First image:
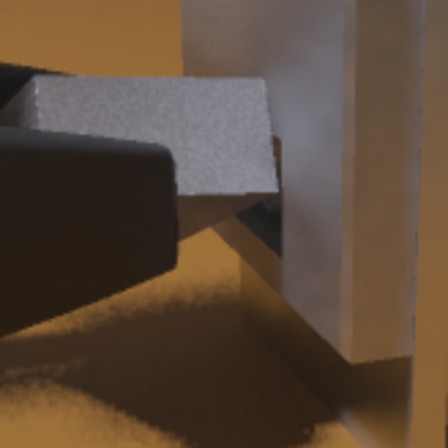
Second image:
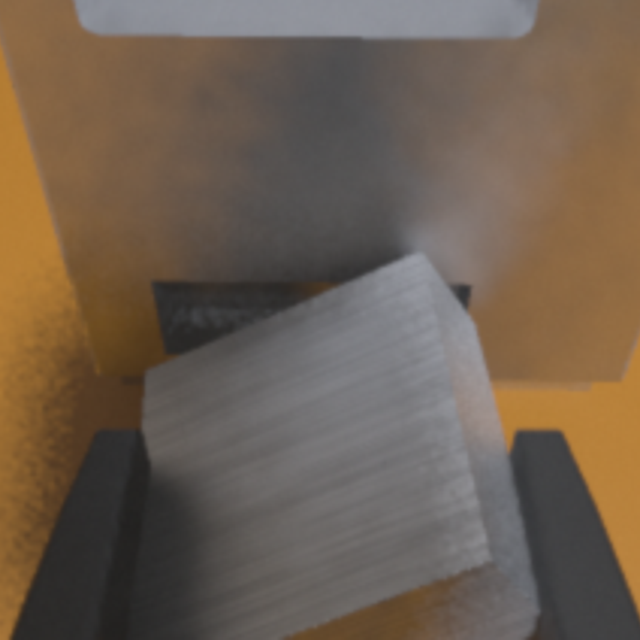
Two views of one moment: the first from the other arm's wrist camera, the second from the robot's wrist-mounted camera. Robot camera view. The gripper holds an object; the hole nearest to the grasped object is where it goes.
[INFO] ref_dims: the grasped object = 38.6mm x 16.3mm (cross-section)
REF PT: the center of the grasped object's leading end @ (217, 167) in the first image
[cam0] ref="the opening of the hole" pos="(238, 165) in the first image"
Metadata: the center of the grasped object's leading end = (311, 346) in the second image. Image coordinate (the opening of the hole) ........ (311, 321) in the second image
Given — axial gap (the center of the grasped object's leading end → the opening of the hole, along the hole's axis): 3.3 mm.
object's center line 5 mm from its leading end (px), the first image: (187, 168)
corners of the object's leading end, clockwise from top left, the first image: (165, 146), (264, 78), (278, 192), (177, 243)
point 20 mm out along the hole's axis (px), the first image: (110, 177)
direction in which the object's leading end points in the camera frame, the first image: [0.88, -0.08, 0.47]
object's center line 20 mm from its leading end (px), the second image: (327, 513)
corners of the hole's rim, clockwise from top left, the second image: (150, 280), (472, 284), (460, 358), (165, 354)
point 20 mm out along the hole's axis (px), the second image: (307, 490)
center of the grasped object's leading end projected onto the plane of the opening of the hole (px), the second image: (311, 321)
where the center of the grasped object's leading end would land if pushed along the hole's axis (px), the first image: (238, 165)

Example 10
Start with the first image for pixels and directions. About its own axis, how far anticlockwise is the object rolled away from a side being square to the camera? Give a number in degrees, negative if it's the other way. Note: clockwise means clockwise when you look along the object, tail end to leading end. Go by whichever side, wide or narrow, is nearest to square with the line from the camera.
13

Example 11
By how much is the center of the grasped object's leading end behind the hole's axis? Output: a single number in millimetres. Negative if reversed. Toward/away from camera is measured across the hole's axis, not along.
0.0

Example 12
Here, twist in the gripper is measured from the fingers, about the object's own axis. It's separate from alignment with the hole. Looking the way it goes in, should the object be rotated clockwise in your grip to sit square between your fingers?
Yes

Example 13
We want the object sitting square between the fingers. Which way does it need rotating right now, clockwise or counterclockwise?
It needs rotating clockwise, by 28°.

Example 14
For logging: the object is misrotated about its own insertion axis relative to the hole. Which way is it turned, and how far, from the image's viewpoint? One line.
counterclockwise 28 degrees

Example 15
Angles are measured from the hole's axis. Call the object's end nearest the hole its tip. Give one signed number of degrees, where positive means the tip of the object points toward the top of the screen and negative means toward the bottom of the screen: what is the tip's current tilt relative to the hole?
-4

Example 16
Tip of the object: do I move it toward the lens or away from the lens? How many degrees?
Toward the lens, 8°

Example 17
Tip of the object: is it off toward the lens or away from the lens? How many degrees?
Away from the lens, 8°

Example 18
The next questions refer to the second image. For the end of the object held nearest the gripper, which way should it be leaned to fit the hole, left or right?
left

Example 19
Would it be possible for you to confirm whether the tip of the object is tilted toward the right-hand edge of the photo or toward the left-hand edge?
It is tilted toward the left-hand edge.
